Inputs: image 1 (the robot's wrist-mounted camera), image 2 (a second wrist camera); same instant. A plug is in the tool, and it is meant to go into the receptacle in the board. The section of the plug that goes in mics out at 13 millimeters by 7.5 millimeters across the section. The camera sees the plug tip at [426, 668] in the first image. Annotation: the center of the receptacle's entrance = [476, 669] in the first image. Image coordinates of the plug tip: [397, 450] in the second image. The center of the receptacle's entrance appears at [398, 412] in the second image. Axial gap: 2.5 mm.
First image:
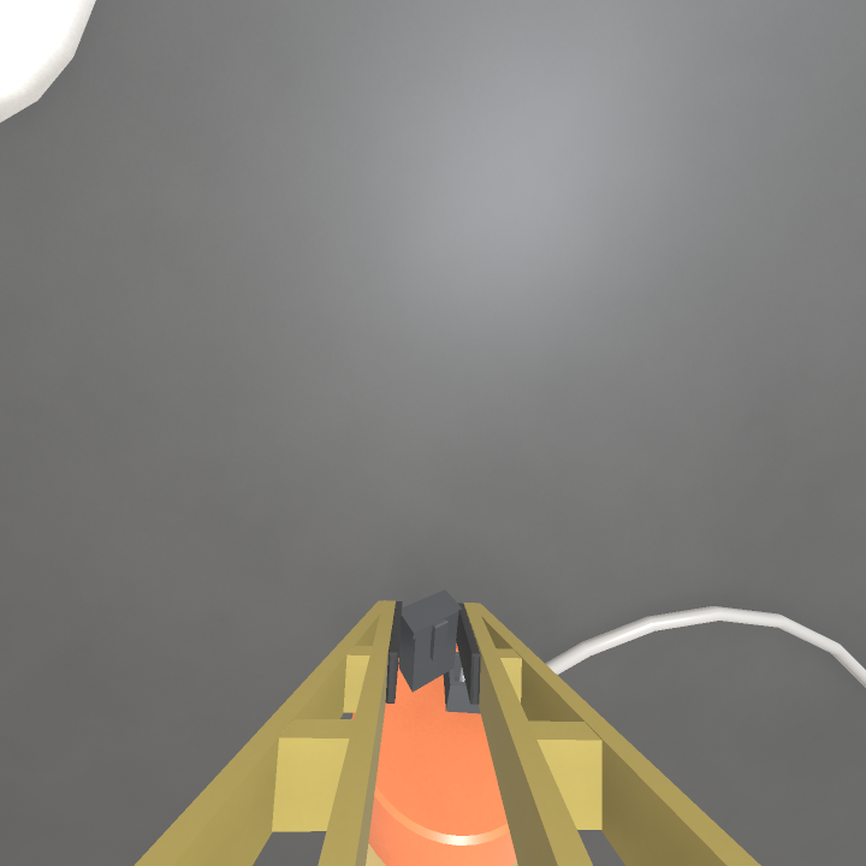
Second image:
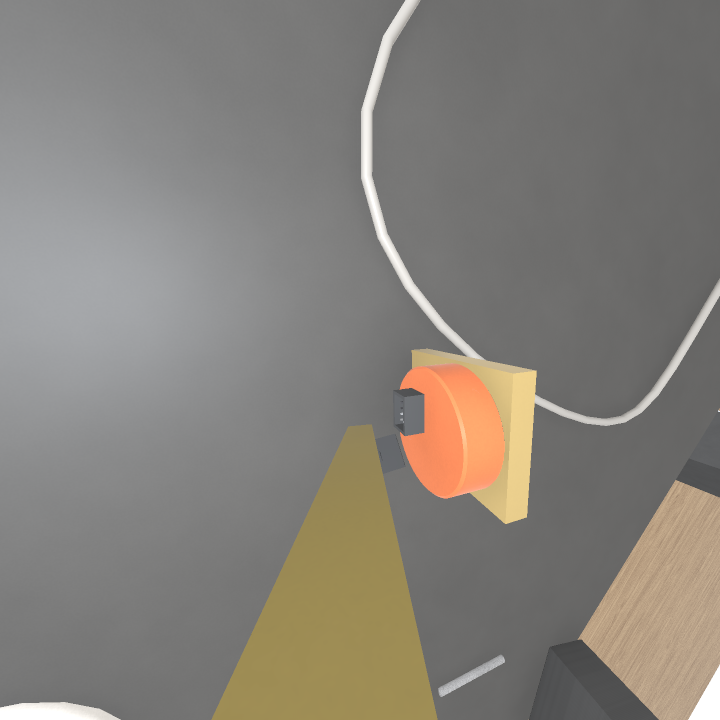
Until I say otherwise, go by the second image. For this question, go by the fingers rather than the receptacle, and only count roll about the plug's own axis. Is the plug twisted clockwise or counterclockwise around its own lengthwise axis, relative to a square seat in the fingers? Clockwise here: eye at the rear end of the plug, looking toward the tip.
counterclockwise

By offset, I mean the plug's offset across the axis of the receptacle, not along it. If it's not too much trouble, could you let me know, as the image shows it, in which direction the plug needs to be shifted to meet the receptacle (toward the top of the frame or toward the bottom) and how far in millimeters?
Toward the top of the frame, 15 mm

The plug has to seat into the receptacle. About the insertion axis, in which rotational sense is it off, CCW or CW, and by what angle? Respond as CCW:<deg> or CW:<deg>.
CCW:31

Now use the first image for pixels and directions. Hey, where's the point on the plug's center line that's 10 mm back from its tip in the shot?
[428, 639]

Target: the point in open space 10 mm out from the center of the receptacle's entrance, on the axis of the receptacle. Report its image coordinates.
[482, 639]

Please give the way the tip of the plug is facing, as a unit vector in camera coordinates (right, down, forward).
[-0.06, 0.96, 0.28]

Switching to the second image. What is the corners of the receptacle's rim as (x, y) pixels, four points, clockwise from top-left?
[394, 394], [402, 399], [403, 432], [394, 424]

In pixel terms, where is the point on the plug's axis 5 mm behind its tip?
[386, 453]

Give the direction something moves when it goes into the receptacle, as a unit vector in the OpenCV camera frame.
[0.95, -0.09, 0.29]

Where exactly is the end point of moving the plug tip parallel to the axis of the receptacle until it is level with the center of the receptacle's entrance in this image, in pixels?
[402, 449]

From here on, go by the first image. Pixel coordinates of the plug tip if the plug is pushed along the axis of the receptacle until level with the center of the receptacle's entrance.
[425, 676]

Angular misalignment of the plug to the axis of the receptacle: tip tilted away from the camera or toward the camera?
away

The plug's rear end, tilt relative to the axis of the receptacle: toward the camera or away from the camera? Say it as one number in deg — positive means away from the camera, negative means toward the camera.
-4

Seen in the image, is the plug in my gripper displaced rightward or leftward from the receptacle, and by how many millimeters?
Leftward, 14 mm

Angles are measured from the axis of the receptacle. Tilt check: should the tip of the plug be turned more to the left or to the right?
left

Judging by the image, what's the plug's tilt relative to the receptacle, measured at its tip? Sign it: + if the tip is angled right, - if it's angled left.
3°
